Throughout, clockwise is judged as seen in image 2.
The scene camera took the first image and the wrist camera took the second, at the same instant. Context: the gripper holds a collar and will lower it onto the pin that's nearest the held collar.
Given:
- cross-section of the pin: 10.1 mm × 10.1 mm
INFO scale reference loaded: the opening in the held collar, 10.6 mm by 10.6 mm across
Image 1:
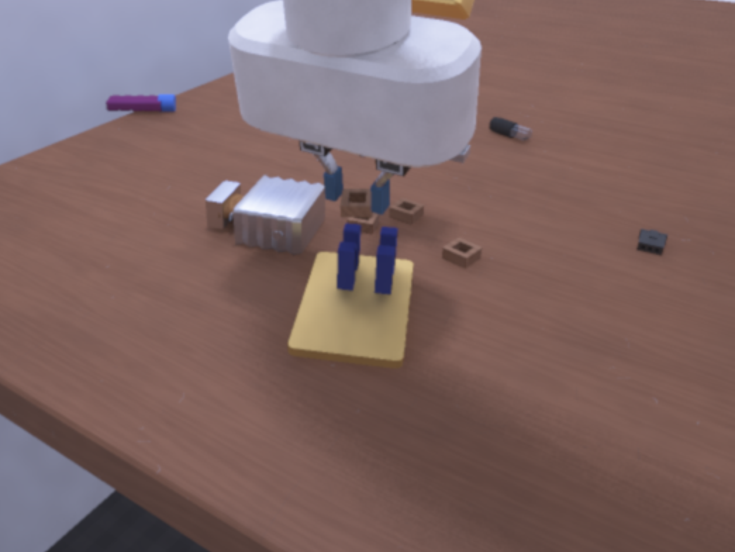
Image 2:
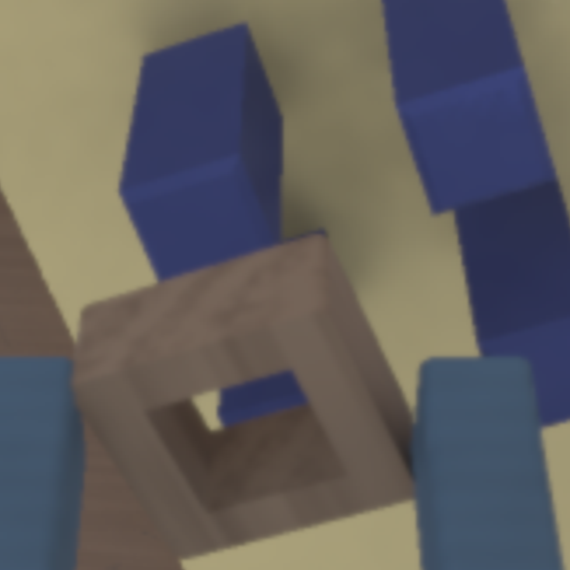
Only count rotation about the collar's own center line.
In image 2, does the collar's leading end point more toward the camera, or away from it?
Away
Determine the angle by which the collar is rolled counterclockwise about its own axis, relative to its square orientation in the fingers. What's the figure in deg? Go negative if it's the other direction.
22.4
